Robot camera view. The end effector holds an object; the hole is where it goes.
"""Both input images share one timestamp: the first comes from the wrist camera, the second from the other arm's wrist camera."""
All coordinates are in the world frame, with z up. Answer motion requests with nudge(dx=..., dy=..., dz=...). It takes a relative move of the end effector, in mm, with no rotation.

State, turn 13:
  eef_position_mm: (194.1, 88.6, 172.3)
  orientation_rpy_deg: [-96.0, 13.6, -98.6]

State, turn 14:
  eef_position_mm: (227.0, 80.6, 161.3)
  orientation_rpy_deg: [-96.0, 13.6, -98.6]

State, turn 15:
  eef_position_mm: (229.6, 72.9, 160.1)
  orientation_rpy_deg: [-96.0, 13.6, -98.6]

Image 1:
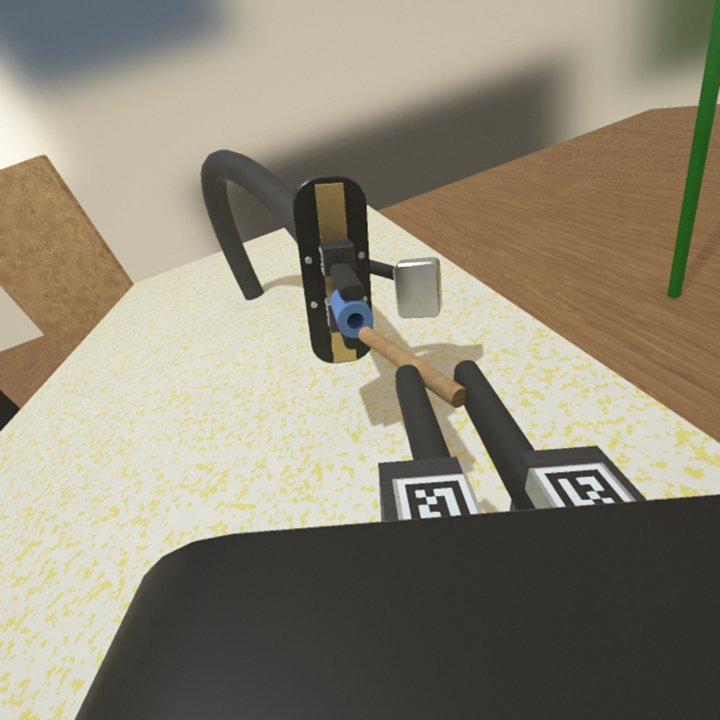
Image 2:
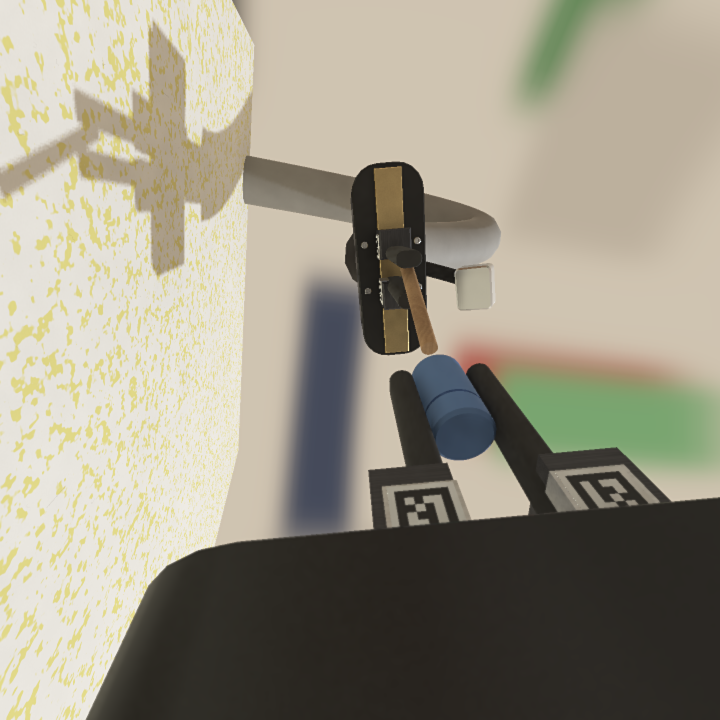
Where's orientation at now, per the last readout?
[-96.0, 13.6, -98.6]
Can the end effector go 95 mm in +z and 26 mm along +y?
nudge(dx=0.0, dy=26.0, dz=95.0)
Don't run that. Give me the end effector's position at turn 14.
(227.0, 80.6, 161.3)
